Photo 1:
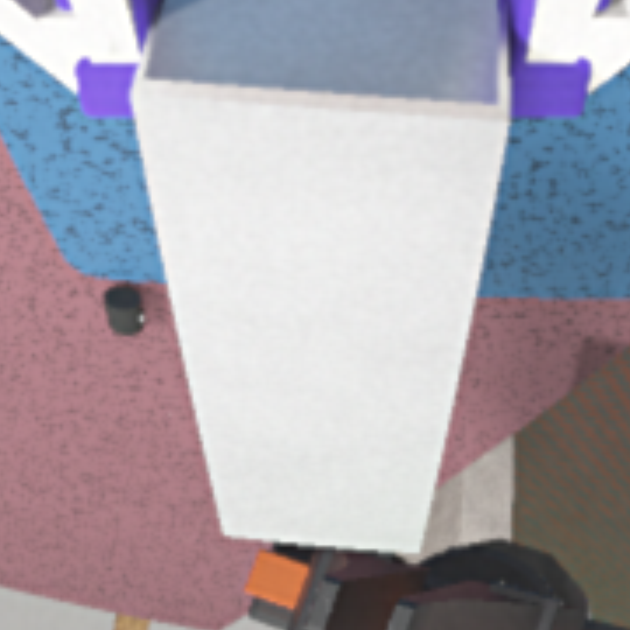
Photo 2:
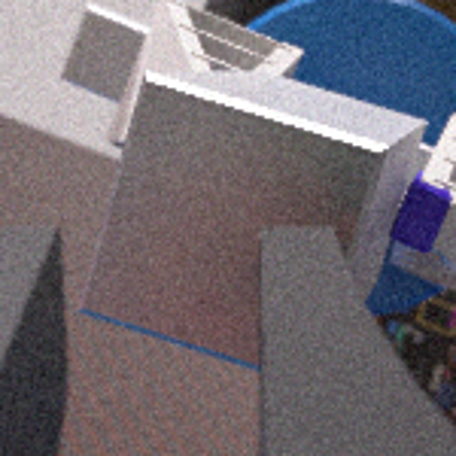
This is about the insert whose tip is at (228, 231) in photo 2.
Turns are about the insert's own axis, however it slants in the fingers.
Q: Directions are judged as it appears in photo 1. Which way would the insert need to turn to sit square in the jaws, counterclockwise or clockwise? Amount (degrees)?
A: Counterclockwise, 6°

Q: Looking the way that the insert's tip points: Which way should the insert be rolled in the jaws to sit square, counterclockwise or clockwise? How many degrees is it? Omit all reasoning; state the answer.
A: Counterclockwise, 6°
